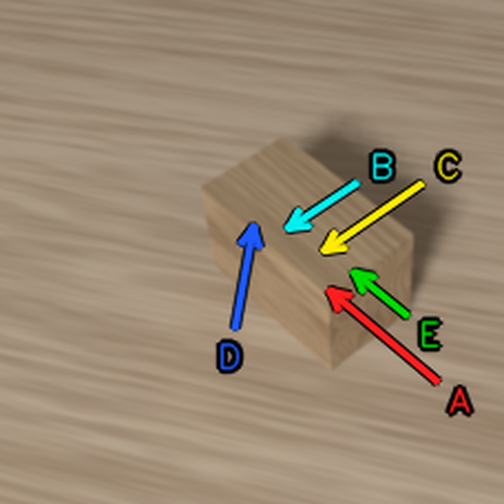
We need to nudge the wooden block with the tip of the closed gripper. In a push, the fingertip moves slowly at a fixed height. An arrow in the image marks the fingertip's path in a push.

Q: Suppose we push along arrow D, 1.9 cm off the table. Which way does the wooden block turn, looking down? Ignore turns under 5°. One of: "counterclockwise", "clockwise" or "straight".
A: clockwise

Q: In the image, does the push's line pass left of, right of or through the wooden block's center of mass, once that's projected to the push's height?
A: Left of it

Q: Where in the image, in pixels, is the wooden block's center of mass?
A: (306, 250)

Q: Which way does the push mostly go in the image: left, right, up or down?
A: up

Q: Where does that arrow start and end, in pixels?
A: From (235, 327) to (253, 227)
